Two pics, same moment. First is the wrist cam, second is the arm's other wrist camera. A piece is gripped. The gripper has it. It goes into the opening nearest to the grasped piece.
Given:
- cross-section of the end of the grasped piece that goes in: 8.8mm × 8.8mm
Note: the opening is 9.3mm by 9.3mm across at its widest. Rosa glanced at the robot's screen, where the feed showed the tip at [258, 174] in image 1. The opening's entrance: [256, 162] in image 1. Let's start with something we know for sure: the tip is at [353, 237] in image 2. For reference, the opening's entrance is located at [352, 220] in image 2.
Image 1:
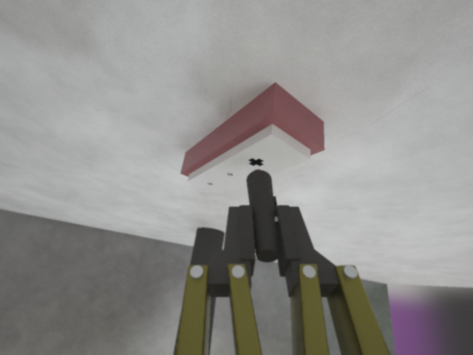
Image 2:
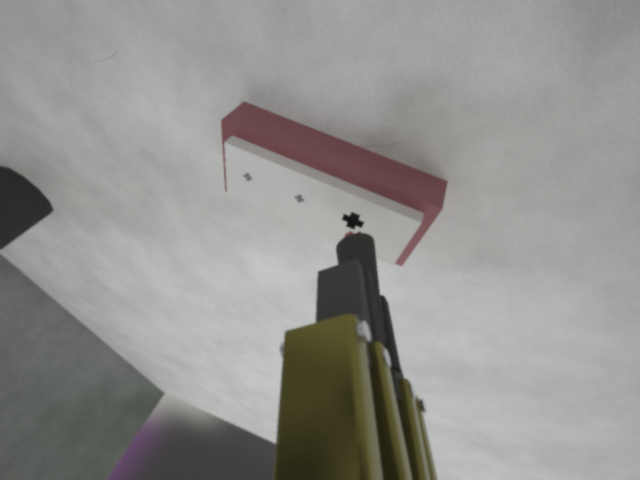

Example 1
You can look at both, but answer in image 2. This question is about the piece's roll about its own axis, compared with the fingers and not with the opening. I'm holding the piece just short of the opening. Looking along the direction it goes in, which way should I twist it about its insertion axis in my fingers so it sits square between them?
Clockwise
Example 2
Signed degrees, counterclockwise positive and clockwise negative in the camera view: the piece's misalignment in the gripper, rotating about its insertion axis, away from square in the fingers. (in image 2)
14°
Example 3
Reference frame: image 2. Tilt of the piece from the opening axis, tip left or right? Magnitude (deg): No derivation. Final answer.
21° left
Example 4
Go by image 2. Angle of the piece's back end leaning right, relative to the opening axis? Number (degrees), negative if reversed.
+21
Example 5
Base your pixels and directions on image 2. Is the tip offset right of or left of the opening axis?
right
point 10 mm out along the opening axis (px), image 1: [254, 177]
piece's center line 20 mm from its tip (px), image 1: [261, 201]
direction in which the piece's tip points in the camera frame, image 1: [0.00, -0.72, 0.69]
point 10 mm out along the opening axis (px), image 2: [345, 236]
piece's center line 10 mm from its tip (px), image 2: [356, 255]
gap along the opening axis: 9 mm
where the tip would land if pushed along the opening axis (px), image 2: [359, 223]
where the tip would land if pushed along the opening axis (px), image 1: [259, 160]
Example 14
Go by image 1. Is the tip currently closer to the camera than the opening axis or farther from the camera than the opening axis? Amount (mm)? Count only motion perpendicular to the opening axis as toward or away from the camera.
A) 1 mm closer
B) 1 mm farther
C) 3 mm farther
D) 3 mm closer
D
